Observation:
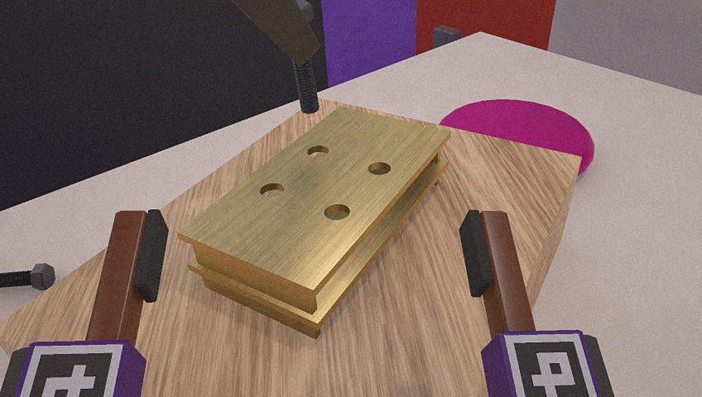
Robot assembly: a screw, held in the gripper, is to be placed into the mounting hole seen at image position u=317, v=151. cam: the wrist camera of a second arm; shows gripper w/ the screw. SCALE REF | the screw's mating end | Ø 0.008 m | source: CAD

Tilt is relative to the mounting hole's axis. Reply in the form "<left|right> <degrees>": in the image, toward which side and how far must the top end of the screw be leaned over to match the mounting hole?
right 3

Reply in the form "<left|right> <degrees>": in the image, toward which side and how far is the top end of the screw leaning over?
left 3

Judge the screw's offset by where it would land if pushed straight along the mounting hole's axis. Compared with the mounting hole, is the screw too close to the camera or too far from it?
Too far

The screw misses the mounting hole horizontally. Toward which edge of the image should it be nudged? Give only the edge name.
right

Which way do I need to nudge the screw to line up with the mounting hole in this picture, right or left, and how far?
Right, 1 mm

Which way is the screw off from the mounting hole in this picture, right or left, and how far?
Left, 1 mm

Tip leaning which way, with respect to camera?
Away from the camera.

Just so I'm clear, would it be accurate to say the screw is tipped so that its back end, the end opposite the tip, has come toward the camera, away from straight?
Yes
